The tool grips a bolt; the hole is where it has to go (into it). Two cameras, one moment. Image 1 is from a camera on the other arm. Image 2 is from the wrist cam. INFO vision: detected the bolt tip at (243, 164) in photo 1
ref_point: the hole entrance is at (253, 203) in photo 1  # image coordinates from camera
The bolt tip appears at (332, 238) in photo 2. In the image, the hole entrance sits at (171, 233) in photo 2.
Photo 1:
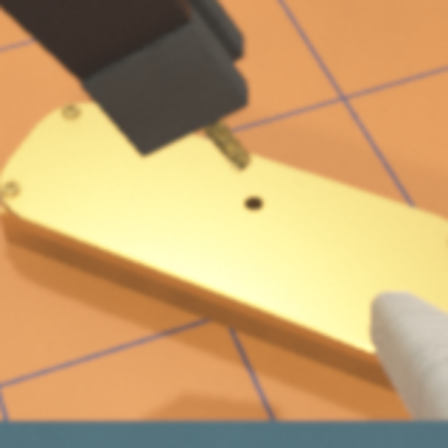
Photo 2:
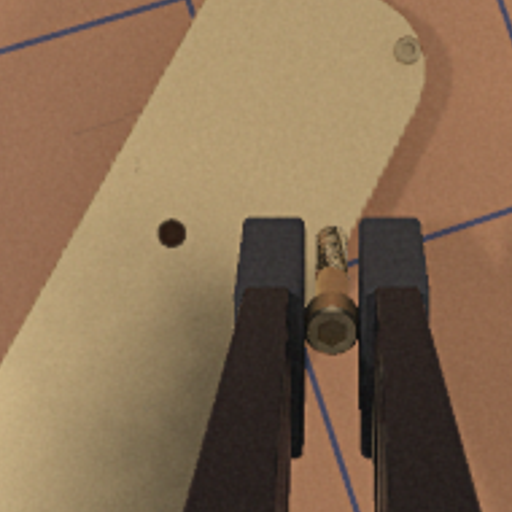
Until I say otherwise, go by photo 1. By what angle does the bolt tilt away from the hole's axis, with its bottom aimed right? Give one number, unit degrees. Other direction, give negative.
30
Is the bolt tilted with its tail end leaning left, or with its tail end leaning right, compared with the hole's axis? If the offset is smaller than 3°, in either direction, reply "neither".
Left
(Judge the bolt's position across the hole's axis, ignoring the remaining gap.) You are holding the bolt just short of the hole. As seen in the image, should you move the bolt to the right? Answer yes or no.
Yes
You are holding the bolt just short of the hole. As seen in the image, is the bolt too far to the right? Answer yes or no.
No
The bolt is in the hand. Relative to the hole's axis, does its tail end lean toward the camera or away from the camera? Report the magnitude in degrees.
Away, 5°
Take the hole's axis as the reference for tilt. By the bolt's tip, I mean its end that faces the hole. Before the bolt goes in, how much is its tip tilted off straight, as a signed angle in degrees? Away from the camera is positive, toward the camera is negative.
-5°
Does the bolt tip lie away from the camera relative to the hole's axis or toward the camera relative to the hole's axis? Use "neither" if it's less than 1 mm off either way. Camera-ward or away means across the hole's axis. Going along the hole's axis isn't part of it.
Toward
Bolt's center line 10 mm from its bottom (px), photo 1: (213, 126)
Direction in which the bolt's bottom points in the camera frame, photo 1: [0.55, 0.61, 0.57]
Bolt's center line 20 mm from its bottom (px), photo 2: (332, 313)
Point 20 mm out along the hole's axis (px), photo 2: (174, 221)
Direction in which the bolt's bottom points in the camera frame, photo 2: [0.00, -0.37, 0.93]
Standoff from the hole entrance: 33.6 mm
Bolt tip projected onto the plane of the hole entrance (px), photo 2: (304, 254)
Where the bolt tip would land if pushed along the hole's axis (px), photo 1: (243, 279)
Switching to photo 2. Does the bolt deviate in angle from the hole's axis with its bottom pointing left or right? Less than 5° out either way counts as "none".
Right
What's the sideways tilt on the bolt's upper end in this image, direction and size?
Left, 6°
